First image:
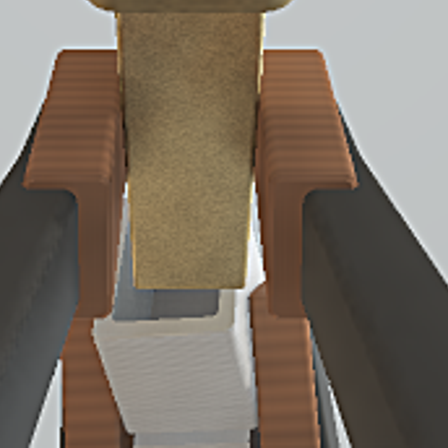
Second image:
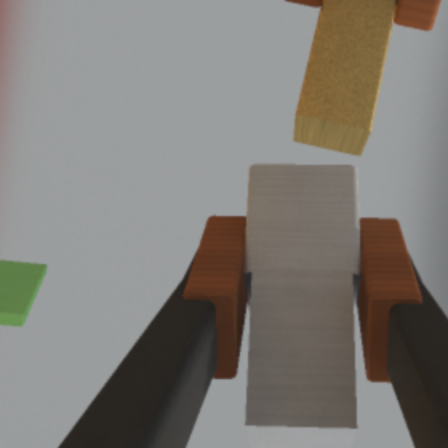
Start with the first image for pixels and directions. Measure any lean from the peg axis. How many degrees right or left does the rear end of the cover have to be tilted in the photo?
11° left.

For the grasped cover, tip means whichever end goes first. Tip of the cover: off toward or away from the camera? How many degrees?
Away, 16°

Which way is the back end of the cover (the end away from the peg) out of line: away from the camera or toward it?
Toward it

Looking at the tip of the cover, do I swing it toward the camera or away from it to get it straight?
Toward

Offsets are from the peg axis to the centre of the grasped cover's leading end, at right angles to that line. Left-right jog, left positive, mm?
-2.9 mm

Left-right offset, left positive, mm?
2.9 mm

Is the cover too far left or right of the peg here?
left
